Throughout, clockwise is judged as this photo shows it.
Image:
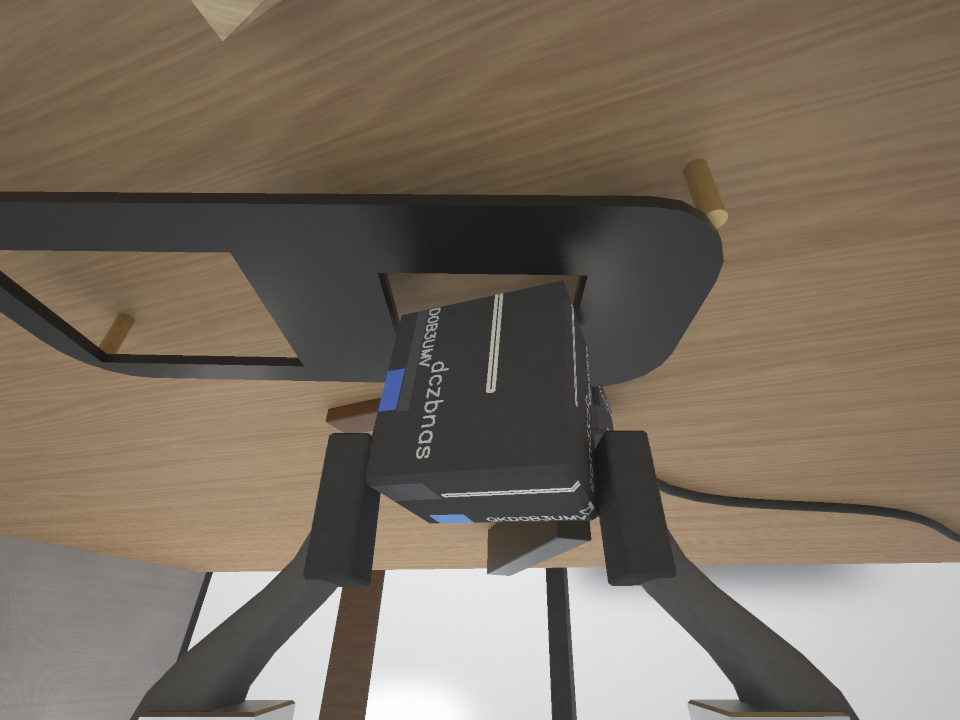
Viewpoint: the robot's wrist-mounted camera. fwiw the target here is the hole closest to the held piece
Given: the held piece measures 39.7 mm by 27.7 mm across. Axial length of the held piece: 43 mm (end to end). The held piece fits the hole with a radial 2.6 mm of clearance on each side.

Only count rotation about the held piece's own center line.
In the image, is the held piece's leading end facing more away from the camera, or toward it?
Away

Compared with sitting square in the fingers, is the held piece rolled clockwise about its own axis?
No
